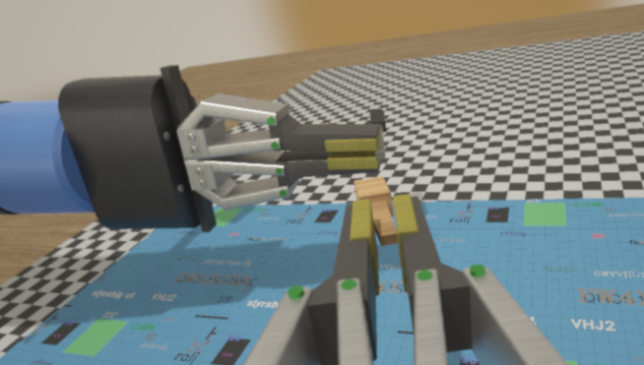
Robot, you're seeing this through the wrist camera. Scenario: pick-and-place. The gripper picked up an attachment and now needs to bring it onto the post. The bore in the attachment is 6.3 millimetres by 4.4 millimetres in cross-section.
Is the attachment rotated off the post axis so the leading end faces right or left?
left
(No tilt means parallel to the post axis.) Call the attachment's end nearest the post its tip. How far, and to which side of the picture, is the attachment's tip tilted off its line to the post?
8° to the left
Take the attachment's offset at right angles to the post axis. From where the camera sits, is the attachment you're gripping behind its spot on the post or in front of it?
Behind
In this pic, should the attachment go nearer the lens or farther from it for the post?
Nearer
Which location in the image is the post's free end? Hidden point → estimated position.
(380, 156)
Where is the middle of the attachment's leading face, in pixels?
(370, 190)
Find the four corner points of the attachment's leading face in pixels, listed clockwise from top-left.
(353, 180), (383, 176), (386, 199), (357, 204)
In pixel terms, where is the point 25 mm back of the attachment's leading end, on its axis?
(378, 211)
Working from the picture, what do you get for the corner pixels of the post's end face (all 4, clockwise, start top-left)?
(375, 153), (385, 152), (385, 159), (375, 159)
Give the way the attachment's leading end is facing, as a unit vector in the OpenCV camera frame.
[-0.20, -0.40, 0.90]
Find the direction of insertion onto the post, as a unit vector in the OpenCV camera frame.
[-0.06, -0.40, 0.91]
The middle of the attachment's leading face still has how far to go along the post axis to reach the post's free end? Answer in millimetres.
48.5 mm
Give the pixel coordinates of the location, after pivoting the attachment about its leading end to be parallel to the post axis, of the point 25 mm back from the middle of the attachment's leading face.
(370, 211)
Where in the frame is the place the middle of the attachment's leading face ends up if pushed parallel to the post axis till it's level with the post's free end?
(369, 159)
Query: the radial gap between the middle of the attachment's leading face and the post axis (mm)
6.7
